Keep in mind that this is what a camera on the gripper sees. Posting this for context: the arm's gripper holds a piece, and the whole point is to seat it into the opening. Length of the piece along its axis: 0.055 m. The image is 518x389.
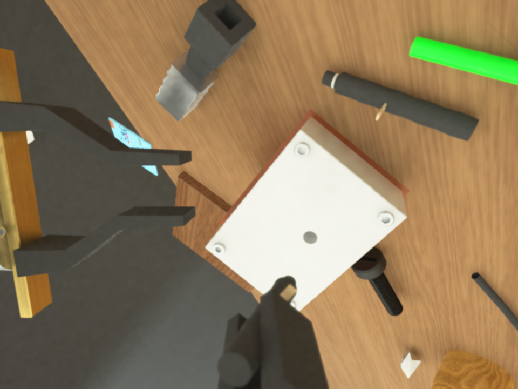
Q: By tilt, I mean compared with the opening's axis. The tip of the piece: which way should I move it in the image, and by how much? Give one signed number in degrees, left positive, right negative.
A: 5°

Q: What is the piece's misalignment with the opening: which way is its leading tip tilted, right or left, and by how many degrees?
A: Right, 5 degrees

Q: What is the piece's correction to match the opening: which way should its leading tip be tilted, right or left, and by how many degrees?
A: Left, 5 degrees

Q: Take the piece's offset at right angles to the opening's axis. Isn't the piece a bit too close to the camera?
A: No

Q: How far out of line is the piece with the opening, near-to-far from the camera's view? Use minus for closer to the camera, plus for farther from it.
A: +3 mm

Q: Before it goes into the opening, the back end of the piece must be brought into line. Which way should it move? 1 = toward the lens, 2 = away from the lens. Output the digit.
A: 2

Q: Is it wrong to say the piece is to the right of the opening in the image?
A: Yes

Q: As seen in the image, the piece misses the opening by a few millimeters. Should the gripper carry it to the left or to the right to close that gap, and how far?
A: To the right, 2 mm

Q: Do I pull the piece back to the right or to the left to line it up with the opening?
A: right
